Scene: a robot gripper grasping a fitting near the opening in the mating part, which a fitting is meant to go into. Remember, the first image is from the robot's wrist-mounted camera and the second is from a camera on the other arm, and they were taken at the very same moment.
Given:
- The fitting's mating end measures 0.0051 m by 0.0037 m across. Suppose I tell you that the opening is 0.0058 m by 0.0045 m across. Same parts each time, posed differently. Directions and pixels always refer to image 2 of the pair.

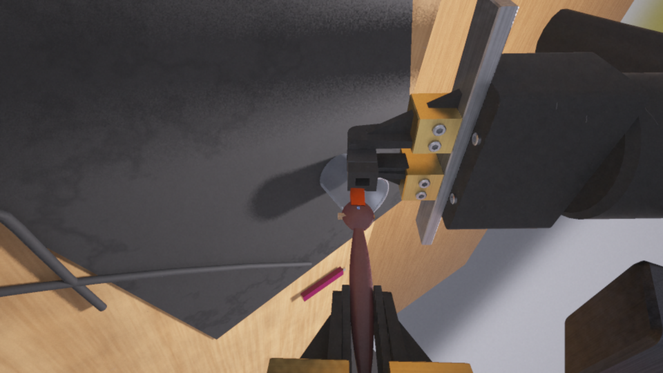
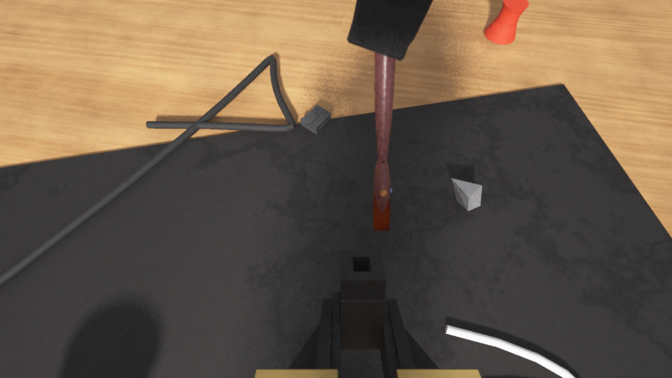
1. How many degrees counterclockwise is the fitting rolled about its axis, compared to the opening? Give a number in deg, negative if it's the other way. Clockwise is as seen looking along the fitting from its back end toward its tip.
-3.8
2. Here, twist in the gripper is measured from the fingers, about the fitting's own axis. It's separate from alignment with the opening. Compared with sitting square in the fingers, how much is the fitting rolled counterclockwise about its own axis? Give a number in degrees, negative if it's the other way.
-3.8
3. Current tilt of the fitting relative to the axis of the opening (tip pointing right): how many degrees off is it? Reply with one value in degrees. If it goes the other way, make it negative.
+2.3
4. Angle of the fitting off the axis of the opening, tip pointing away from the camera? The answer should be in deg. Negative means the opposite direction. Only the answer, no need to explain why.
+0.6

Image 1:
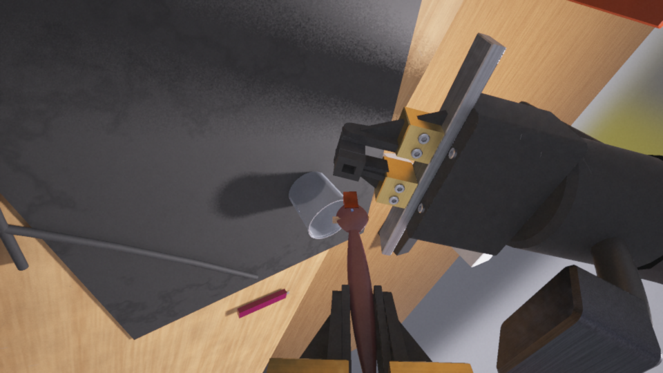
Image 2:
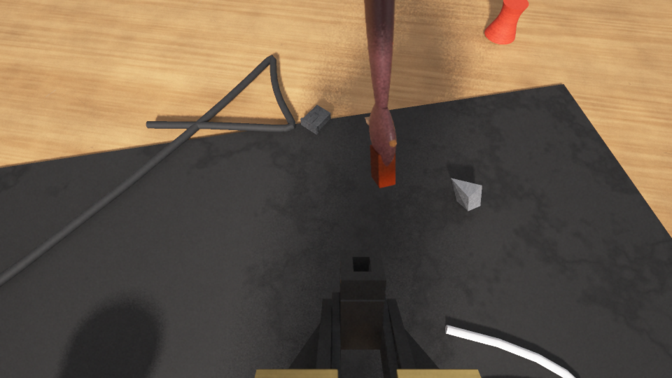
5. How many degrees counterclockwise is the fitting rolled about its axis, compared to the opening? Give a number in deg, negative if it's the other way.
+14.1
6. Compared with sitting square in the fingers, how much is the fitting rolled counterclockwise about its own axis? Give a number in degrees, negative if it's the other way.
-0.4
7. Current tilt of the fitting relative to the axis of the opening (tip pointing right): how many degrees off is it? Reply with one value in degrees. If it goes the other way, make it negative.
+4.5
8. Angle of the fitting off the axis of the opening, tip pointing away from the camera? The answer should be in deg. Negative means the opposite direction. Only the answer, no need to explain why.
+9.0

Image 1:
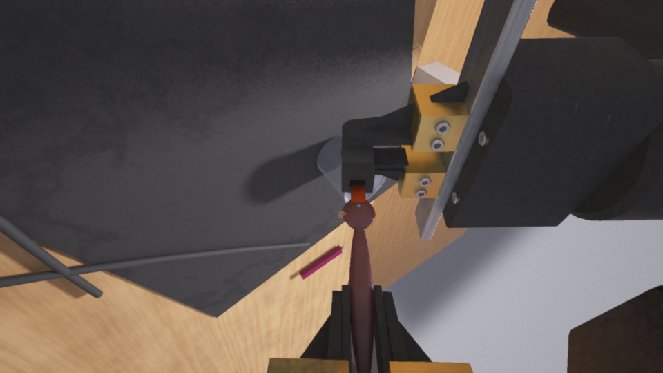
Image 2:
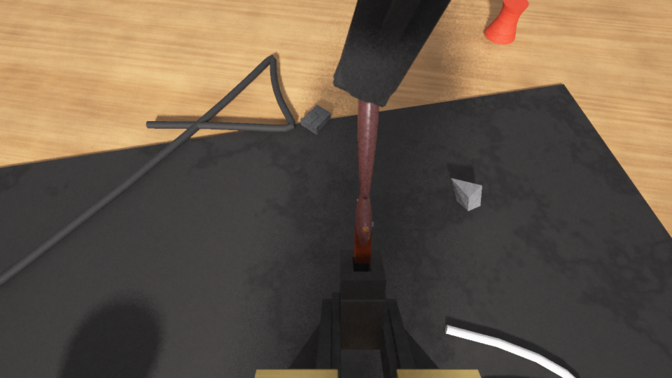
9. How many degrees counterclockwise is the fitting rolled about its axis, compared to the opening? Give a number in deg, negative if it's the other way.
0.0
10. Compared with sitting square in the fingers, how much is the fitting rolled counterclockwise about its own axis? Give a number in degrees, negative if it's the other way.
0.0
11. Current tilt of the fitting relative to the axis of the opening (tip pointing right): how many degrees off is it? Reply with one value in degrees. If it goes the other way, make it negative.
0.0
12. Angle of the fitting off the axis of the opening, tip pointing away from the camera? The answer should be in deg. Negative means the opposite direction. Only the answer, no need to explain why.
0.0

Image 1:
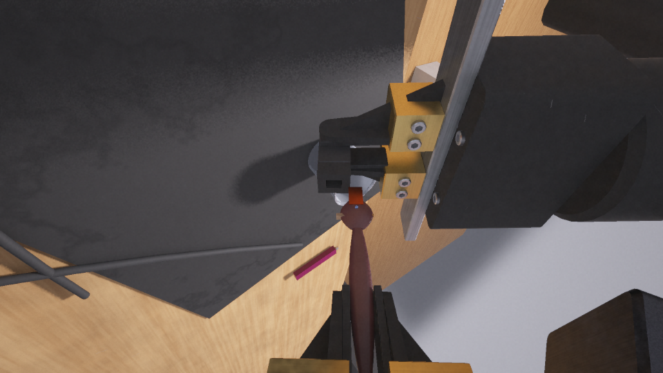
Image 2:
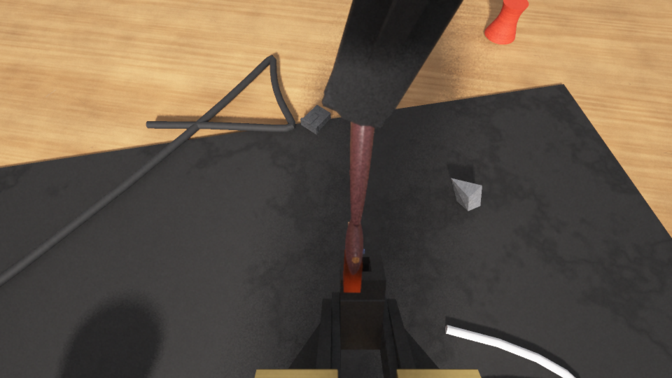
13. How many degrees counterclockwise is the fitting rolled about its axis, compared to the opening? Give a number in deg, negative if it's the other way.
0.0
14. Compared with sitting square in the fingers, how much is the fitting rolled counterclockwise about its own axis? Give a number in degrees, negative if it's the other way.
0.0
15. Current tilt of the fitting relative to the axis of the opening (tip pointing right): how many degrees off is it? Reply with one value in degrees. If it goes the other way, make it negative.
-1.9
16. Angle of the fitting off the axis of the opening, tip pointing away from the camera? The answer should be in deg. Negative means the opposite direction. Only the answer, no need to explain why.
+1.1

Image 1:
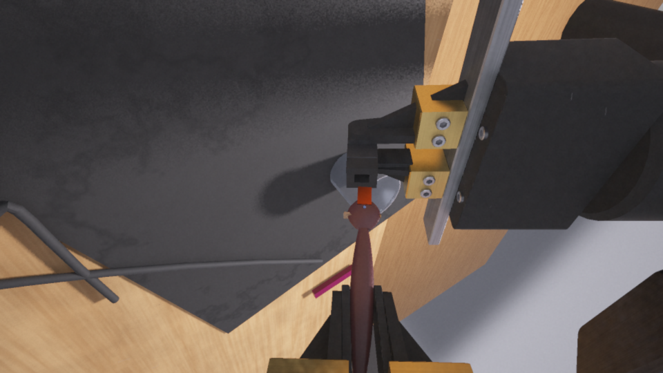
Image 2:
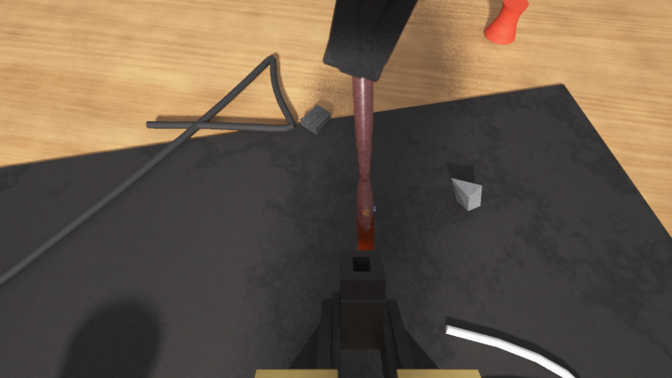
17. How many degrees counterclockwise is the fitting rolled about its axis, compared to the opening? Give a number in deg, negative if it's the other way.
-2.0
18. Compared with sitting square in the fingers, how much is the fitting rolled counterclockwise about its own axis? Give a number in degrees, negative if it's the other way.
+0.1
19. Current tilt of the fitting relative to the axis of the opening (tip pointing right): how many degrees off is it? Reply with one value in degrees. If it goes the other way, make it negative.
+3.1
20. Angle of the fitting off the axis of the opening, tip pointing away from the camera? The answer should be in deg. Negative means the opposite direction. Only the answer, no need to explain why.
-0.7

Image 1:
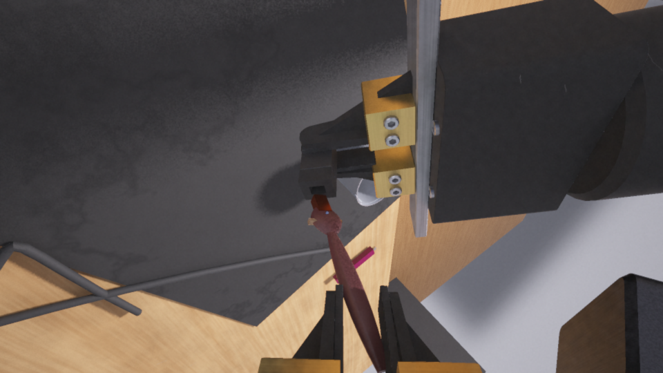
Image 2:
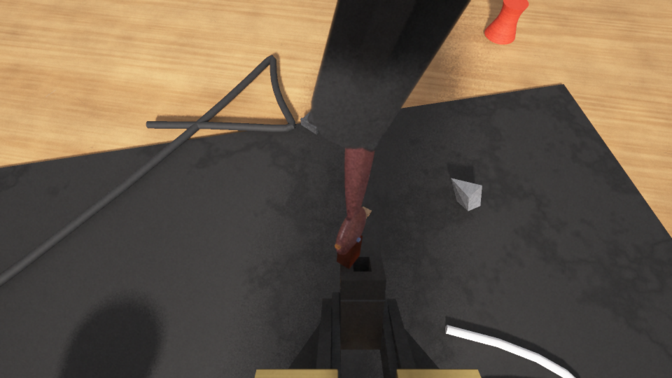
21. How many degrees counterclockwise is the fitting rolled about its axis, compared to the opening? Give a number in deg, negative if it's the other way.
-33.9
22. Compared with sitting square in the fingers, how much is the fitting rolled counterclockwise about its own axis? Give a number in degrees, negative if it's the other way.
-22.6
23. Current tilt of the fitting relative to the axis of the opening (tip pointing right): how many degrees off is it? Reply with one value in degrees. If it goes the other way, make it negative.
-3.4
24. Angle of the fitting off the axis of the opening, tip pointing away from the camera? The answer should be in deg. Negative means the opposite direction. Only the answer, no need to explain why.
+19.1
